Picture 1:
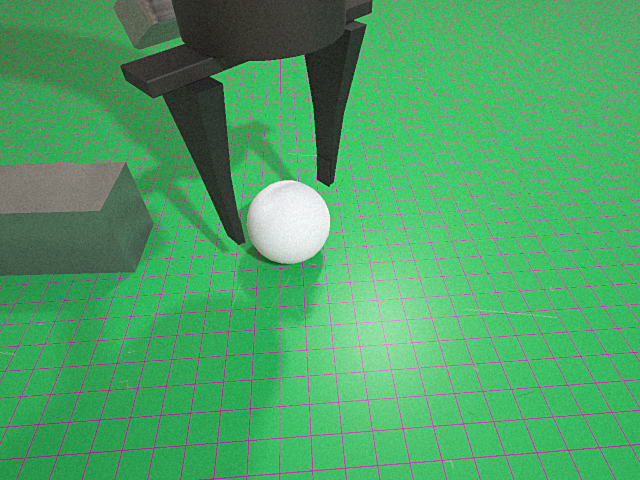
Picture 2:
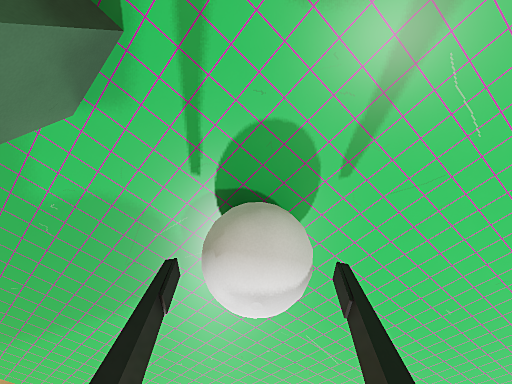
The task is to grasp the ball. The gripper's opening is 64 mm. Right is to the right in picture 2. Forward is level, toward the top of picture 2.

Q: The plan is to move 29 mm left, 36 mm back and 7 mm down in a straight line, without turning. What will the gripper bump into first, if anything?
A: The ball
